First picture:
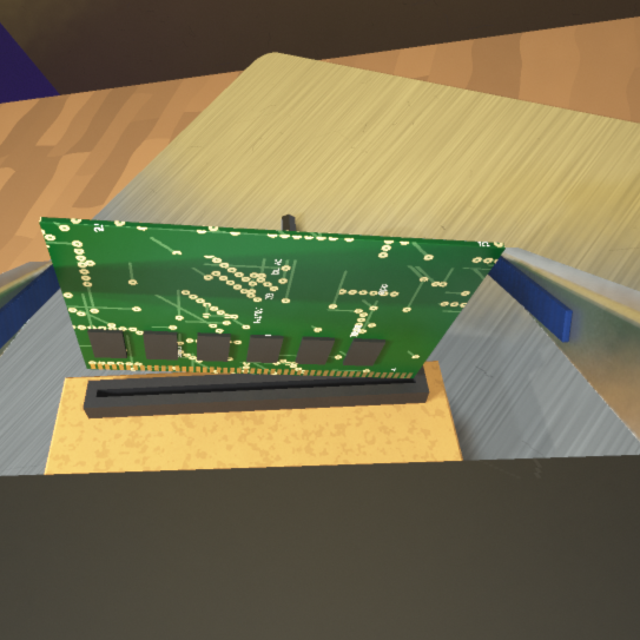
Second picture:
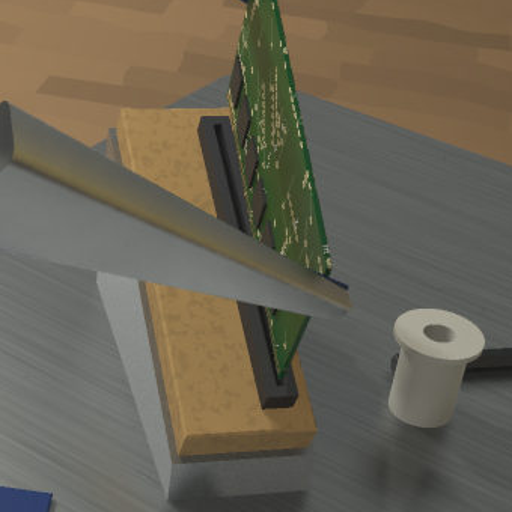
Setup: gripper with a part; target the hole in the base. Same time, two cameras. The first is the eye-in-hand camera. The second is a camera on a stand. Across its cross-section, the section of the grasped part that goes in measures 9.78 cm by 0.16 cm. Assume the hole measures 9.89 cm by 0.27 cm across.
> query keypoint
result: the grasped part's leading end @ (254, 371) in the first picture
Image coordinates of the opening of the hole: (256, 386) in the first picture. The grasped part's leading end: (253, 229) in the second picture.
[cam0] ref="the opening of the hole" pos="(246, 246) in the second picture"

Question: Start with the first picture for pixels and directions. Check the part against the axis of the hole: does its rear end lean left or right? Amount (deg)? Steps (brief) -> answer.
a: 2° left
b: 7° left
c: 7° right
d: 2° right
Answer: Leading end at (254, 371)
50 mm back along its center line: (273, 279)
If it were straight, that would be at (245, 263)
The difference has a component of 25.8 px right
At about 4.26 px/mm, that's 25.8 / 4.26 = 6.1 mm
Its rear end leans asin(6.1 / 50) = 7° that way, so its leading end points left
So: c
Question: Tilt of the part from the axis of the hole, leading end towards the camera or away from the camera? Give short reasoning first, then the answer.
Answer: If it were straight, the part would be seen about 31° from end-on
It's seen about 25° from end-on
Its rear end leans 31 - 25 = 6° towards the camera, so its leading end points away from the camera
So: Away
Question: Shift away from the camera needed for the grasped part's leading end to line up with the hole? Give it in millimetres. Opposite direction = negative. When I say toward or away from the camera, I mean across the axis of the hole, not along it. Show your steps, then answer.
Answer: The first picture: leading end at (254, 371), hole at (256, 386)
The second picture: leading end at (253, 229), hole at (246, 246)
Let g be the gap along the axis, d the offset away from the first picture's camera, and s the offset to the right in the first picture
s ≈ -0.2 mm
In the first picture it looks 4.3 mm out along the axis: 0.49 g + 0.87 d = 4.3
In the second picture it looks 0.2 mm across the axis (right is positive): 0.86 d + 0.51 s = 0.2
Solving: g = 8.2 mm, d = 0.4 mm
So: -0.4
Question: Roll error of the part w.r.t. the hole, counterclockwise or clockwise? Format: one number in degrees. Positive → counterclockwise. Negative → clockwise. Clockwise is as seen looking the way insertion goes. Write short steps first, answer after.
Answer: Across its leading end, its midline runs from (96, 367) to (404, 376)
Matched to the hole, that would run from (96, 369) to (404, 374)
So it's rolled about 1° clockwise
So: -1
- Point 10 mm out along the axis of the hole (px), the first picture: (255, 369)
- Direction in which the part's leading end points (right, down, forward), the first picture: [-0.12, 0.58, 0.80]
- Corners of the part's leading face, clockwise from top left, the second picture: (227, 101), (232, 101), (282, 370), (276, 371)
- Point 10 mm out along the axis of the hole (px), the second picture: (254, 226)
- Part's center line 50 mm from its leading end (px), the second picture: (282, 136)
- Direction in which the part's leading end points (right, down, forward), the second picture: [-0.06, 0.41, 0.91]
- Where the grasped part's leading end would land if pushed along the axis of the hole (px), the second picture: (247, 246)
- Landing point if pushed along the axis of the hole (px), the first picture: (256, 385)
